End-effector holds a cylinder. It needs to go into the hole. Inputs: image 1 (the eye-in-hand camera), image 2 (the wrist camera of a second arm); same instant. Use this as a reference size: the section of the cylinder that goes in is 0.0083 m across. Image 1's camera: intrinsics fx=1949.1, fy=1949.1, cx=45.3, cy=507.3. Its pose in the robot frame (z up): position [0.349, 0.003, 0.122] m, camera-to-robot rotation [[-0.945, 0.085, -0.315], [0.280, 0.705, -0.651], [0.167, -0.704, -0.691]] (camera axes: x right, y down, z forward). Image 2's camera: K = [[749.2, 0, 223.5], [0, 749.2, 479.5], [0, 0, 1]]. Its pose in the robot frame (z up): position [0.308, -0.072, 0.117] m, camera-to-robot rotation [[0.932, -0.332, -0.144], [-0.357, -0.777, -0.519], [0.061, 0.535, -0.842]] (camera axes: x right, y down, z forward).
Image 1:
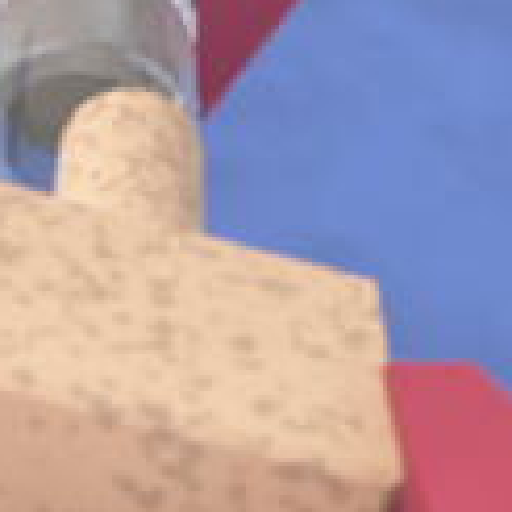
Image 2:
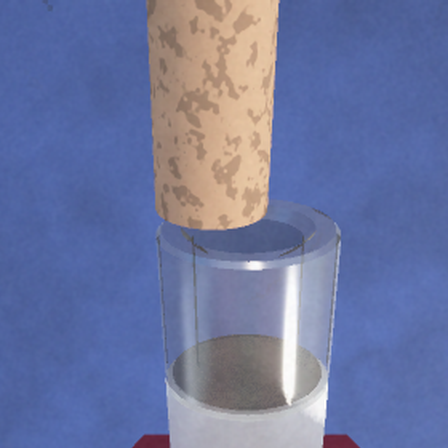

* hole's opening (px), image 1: [77, 154]
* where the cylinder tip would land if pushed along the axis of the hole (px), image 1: [130, 138]
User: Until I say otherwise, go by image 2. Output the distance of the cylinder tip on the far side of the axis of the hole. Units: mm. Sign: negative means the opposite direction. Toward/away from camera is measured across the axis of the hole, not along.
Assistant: -1.8
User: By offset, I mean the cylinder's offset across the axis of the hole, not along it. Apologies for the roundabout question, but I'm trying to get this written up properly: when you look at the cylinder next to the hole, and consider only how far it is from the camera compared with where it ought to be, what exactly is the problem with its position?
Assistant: It's too close to the camera
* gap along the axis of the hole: 2.2 mm
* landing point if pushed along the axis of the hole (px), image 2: [212, 236]
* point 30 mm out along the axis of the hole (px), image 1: [60, 446]
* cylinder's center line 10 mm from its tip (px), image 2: [212, 56]
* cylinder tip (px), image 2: [211, 207]
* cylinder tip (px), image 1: [130, 155]
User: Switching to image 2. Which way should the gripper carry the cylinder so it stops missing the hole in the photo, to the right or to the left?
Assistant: It should carry it to the right.
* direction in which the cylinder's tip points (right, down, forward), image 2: [-0.02, 0.75, 0.66]
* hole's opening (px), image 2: [248, 227]
